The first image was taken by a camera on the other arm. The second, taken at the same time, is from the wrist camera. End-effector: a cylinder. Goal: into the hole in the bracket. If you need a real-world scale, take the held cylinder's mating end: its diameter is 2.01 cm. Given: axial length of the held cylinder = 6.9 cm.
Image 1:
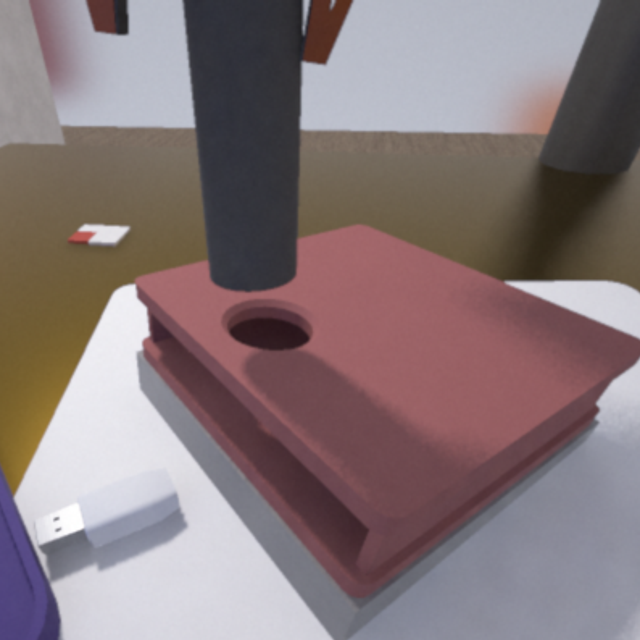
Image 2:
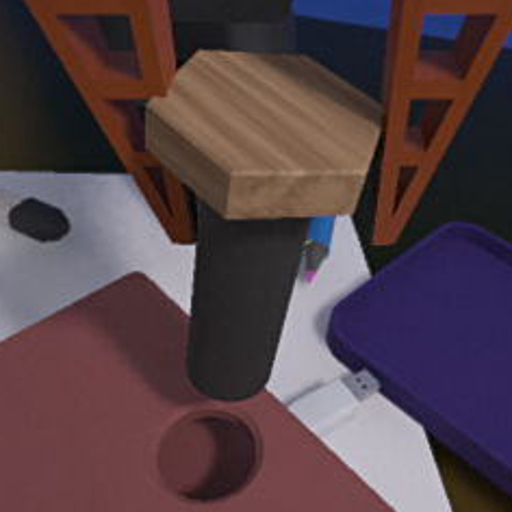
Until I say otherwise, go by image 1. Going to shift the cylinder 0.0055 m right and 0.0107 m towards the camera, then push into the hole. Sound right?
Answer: Not yet. That move goes the wrong way. Swing the cylinder's rear end 6° right, pivoting on its tip. Shift the cylinder 0.0055 m right and 0.0107 m away from the camera. Then push it straight in.
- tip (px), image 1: (253, 273)
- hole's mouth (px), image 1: (270, 322)
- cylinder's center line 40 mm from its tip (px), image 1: (245, 57)
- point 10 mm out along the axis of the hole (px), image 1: (273, 289)
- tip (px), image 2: (229, 364)
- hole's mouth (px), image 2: (207, 448)
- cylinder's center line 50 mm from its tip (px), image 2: (257, 201)
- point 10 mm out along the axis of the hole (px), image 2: (206, 426)
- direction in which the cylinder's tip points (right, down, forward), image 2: [-0.18, 0.70, 0.69]
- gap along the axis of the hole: 0.0190 m
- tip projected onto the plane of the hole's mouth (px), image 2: (229, 408)
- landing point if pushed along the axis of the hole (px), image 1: (248, 342)
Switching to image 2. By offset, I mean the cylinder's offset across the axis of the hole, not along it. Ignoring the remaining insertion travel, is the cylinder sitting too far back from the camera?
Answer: Yes.
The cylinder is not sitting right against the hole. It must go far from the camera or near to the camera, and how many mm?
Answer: Near to the camera, by 10.6 mm.
